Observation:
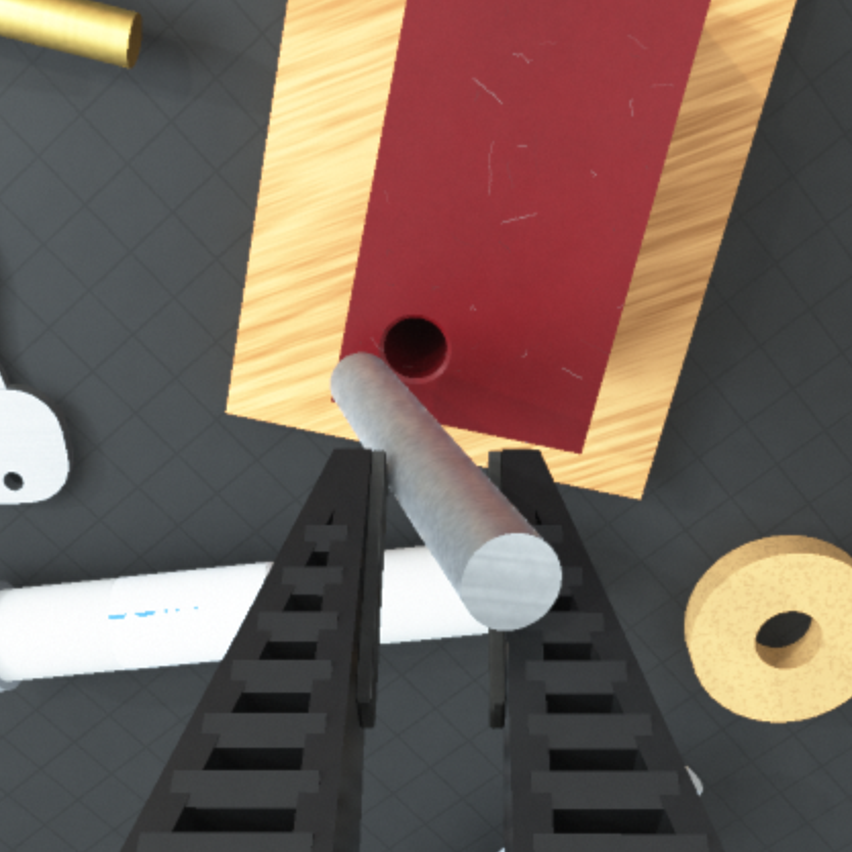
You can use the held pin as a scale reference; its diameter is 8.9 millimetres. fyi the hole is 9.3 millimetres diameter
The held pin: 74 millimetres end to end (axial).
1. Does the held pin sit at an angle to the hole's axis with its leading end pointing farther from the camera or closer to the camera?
Farther
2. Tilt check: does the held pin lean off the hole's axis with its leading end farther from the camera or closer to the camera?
Farther
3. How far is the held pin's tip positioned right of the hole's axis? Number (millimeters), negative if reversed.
-6.6
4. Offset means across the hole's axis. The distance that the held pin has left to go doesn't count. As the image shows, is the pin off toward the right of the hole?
No
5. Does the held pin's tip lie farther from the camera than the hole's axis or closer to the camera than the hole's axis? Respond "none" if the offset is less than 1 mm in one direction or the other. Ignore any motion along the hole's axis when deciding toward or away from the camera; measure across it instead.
Farther
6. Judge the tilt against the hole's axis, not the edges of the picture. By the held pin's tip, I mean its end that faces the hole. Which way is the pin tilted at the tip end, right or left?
Left
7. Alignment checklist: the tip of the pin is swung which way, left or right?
left
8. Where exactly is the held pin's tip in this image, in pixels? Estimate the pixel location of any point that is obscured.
(361,383)
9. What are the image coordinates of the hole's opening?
(415,349)
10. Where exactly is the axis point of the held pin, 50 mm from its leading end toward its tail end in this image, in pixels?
(445,494)
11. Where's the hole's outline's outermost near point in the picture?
(421,319)
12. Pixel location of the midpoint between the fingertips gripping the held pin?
(437,465)
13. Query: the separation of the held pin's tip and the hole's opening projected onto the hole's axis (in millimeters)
7.1 mm
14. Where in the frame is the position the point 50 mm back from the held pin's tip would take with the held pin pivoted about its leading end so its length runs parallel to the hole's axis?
(320,539)
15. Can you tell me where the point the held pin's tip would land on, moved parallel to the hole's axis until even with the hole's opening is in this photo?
(365,368)
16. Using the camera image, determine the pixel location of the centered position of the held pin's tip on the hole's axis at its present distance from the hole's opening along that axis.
(413,364)
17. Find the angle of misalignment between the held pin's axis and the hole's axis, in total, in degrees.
16 degrees
